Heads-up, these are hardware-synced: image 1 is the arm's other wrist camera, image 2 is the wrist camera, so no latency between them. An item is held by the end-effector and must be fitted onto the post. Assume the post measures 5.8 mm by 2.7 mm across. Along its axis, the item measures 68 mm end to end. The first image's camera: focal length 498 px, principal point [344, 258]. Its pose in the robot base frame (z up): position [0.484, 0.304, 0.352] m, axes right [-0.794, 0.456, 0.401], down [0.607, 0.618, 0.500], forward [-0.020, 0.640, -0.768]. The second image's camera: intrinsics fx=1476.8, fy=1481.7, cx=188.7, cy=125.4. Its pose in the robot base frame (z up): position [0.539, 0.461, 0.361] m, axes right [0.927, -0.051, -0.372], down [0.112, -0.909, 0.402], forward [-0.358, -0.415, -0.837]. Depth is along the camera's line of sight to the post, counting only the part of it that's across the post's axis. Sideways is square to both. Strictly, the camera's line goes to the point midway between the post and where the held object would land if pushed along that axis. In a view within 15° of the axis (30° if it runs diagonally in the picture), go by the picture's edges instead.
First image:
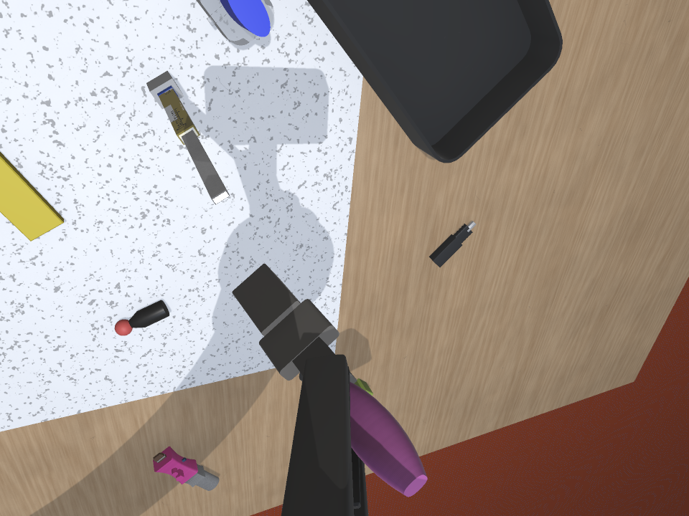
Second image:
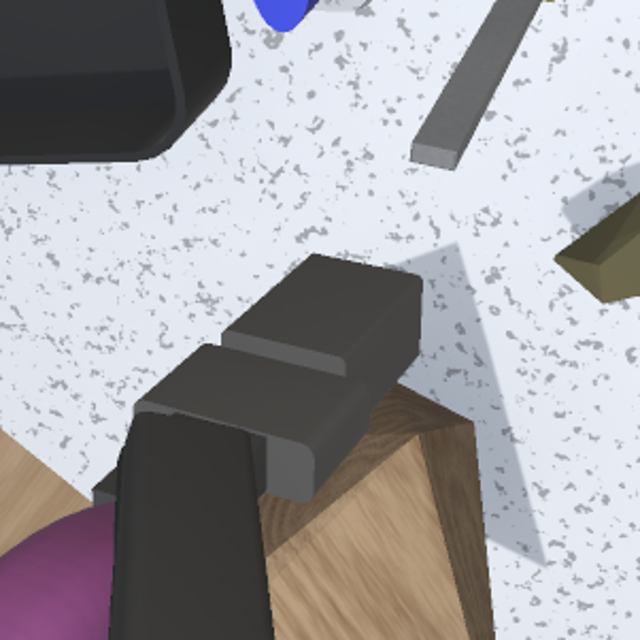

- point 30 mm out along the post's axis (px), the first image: [242, 240]
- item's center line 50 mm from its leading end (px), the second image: [85, 587]
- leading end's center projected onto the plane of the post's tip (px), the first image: [221, 215]
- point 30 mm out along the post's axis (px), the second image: [366, 276]
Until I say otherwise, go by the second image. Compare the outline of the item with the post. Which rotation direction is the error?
Counterclockwise
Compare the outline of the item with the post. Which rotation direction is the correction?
Clockwise
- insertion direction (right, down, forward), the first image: [-0.40, -0.50, 0.77]
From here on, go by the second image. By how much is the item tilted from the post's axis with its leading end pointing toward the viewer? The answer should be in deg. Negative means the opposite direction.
-3
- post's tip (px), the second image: [432, 158]
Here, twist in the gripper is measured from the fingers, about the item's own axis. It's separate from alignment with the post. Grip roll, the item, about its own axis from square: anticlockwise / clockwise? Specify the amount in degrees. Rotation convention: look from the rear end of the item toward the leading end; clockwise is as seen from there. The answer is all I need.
anticlockwise, 21°
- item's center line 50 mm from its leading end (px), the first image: [358, 413]
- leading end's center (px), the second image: [365, 303]
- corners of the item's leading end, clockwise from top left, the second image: [310, 250], [424, 274], [420, 357], [308, 331]
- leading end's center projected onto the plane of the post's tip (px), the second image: [463, 121]
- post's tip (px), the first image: [220, 197]
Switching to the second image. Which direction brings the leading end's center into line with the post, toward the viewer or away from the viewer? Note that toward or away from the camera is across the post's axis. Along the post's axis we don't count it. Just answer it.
away
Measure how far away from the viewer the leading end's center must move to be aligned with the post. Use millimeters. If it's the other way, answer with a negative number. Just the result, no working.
6.5
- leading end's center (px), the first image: [256, 285]
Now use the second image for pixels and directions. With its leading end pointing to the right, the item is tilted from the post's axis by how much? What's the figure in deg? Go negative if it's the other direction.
9
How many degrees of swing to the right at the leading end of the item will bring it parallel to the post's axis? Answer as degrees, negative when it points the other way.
-9
